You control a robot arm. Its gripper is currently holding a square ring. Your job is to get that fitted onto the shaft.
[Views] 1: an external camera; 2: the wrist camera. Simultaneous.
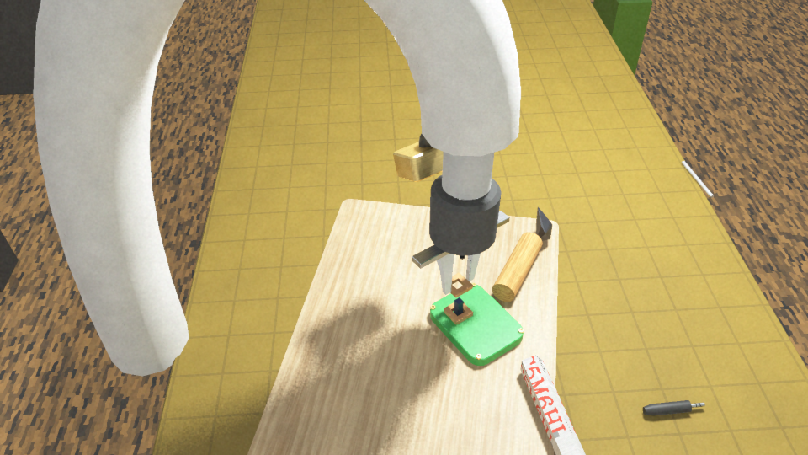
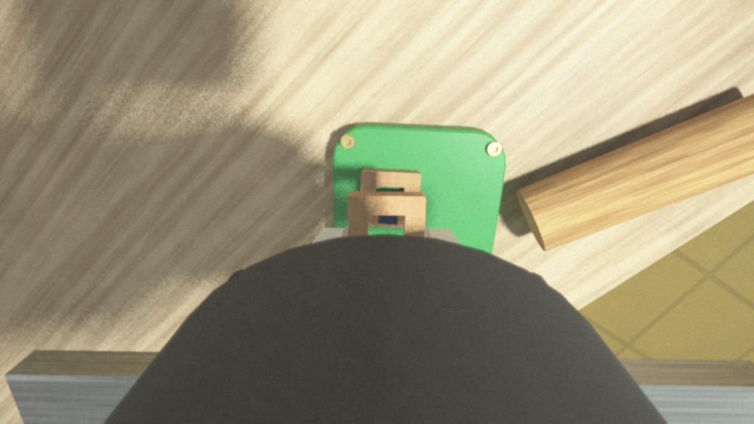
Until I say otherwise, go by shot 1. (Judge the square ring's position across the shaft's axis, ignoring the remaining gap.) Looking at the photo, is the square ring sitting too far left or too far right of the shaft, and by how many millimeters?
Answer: Too far left, 2.3 mm

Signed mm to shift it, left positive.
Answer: -2.3 mm

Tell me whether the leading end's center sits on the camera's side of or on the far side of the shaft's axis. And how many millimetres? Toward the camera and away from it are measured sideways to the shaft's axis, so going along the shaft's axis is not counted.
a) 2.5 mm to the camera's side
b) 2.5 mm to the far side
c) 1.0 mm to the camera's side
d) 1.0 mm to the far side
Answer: b

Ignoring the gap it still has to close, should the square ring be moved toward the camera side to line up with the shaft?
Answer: Yes

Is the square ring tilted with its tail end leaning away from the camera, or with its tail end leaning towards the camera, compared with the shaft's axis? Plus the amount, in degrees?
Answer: 2.3° away

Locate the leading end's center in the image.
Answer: (457, 286)

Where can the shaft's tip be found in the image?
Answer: (458, 300)

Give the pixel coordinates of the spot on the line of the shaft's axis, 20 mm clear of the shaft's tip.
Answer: (459, 286)

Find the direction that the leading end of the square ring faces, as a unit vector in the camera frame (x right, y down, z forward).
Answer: [0.00, 0.75, 0.66]

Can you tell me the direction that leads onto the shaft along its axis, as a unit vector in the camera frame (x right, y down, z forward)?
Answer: [0.02, 0.73, 0.69]

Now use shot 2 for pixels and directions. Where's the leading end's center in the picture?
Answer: (386, 226)

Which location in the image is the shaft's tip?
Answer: (388, 215)

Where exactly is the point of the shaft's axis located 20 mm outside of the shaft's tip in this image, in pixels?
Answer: (385, 241)

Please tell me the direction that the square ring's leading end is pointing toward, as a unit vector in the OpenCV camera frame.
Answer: [0.02, -0.35, 0.94]

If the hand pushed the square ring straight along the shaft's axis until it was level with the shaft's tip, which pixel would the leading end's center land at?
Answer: (388, 205)

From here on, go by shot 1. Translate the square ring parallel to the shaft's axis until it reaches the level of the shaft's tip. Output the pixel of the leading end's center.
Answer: (456, 298)
